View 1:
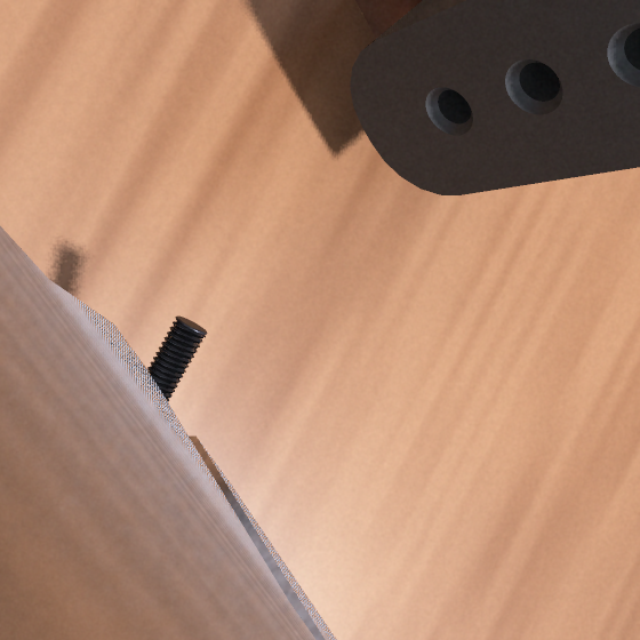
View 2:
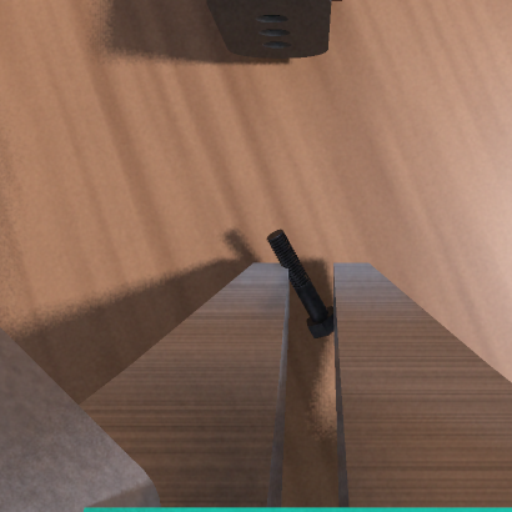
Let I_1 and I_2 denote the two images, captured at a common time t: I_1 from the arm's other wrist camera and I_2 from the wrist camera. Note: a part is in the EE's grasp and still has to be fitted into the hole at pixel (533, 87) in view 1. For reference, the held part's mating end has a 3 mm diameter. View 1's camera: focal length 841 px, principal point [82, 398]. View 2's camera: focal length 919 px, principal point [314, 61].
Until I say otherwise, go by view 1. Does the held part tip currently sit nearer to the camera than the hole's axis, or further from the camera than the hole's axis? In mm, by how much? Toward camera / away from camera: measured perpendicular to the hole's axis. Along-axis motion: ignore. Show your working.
View 1: tip at [192, 324], hole at [533, 87]
View 2: tip at [274, 234], hole at [274, 32]
Let g be the gap along the axis, d the offset away from view 1's camera, and s the offset downward in view 1
s ≈ -3.7 mm
In view 1 it looks 28.1 mm out along the axis: 0.73 g + 0.68 d + 0.02 s = 28.1
In view 2 it looks 31.0 mm out along the axis: 0.98 g + 0.2 d - 0.08 s = 31.0
Solving: g = 29.3 mm, d = 10.0 mm
=> further, 10.0 mm
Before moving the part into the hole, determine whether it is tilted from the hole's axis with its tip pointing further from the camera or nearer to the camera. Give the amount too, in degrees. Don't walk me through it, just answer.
nearer, 29 deg
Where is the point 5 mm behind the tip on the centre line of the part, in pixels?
[162, 376]
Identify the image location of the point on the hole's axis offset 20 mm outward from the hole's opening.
[353, 247]
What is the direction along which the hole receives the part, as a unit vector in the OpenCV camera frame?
[0.74, -0.64, 0.18]
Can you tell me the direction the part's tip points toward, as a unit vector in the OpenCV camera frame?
[0.45, -0.85, -0.29]
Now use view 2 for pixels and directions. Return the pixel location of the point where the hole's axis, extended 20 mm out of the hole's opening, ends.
[273, 167]
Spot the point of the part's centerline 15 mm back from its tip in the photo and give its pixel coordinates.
[319, 314]
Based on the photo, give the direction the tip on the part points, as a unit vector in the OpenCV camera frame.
[-0.46, -0.87, -0.16]
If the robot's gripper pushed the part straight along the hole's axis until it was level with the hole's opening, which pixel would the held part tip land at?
[276, 47]
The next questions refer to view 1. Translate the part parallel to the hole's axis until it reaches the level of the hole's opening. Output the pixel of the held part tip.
[433, 113]
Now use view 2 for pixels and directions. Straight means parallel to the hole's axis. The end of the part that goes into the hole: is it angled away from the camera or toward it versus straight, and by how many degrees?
Toward the camera, 20°
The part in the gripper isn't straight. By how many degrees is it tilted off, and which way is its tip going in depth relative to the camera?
20°, tip toward the camera
